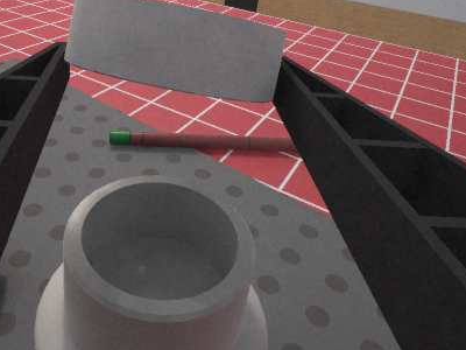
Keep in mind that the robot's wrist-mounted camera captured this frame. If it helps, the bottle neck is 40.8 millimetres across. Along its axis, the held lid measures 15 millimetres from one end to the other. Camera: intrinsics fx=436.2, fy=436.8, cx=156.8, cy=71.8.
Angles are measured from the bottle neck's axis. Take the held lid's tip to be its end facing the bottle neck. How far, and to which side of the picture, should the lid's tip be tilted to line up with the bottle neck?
6° to the right
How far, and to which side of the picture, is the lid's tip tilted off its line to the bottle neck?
6° to the left
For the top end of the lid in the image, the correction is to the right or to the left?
left
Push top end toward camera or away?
toward
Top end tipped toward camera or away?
away
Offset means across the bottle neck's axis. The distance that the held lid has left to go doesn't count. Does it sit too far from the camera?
Yes.
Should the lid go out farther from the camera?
No
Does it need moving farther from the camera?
No.
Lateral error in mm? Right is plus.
-1.4 mm
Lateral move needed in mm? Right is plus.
1.4 mm
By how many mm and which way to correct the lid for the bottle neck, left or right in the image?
1.4 mm right
